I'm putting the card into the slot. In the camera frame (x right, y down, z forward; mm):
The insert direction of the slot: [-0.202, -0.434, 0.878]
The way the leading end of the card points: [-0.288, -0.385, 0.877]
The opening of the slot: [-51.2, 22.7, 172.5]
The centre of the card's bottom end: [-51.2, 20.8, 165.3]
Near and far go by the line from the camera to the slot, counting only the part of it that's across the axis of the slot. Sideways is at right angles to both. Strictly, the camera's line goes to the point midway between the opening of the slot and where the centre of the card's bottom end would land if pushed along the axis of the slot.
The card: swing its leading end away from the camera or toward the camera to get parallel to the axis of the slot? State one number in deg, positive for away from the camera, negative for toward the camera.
-4
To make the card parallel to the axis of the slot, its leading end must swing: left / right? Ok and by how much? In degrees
right, 4°
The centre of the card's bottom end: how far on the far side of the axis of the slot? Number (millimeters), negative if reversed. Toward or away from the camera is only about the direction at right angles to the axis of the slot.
-4.5
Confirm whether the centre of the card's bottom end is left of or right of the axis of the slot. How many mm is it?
left, 2.2 mm
